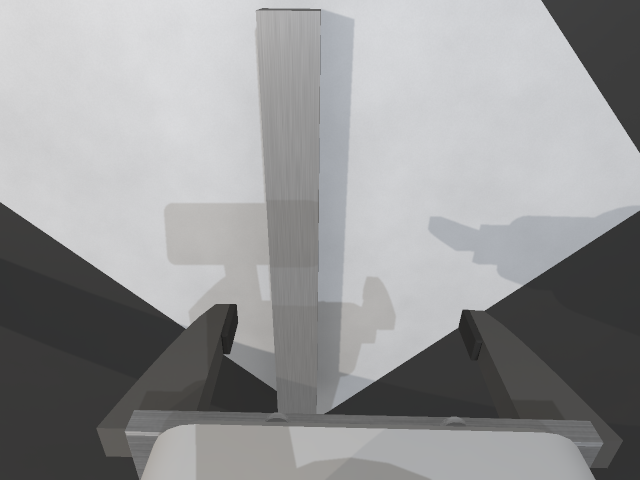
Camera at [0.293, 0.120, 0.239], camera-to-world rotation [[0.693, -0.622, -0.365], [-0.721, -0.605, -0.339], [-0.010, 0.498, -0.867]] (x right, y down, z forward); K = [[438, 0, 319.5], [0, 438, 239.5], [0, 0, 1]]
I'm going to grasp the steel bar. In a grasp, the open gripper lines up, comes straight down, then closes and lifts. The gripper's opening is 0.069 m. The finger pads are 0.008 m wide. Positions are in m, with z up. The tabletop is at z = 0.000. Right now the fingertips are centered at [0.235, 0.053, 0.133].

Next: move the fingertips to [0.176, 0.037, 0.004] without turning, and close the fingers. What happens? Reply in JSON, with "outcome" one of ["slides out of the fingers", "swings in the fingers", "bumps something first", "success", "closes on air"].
{"outcome": "success"}

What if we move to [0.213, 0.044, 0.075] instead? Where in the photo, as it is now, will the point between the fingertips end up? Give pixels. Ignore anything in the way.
[321, 270]

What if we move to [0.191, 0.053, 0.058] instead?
[277, 267]

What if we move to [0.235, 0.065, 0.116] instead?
[322, 263]

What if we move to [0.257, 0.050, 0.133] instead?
[411, 281]

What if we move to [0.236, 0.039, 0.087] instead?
[370, 261]

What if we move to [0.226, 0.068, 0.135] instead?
[294, 310]

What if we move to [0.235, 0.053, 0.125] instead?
[347, 300]

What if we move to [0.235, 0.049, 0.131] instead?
[358, 319]
